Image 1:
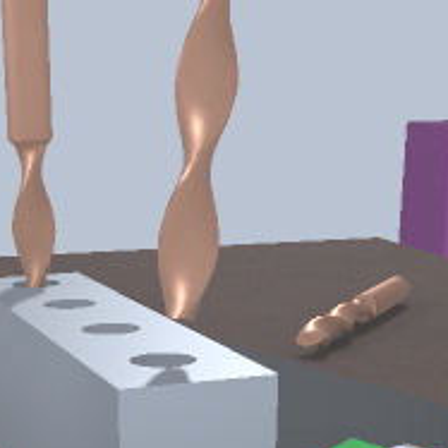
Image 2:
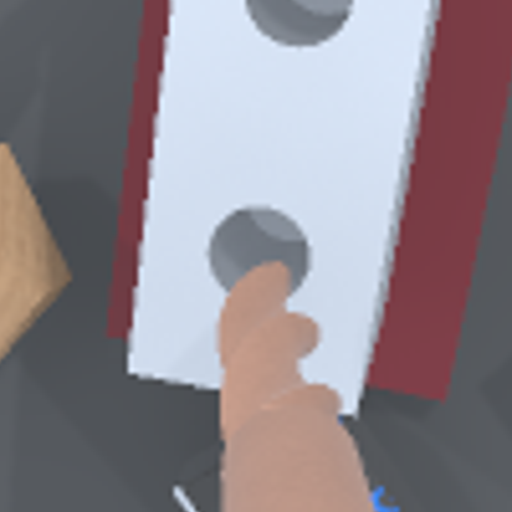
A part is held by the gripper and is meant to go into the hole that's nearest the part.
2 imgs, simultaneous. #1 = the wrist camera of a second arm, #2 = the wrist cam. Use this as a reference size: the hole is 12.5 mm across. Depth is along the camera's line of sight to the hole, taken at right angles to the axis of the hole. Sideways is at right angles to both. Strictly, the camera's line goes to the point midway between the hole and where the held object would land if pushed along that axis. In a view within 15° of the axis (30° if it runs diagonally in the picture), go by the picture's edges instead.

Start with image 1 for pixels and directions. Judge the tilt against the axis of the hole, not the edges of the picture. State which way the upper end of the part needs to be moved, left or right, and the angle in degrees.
Left, 6 degrees

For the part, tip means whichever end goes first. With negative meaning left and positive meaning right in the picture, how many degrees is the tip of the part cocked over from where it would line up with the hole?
-6°

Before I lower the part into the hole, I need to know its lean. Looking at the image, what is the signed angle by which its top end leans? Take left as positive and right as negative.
-6°

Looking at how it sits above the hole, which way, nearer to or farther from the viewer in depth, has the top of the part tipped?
Away from the viewer

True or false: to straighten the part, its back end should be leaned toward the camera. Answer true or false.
true

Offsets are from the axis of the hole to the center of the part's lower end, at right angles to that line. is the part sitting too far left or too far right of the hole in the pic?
too far right

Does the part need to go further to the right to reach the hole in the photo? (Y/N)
N

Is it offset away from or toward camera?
Toward
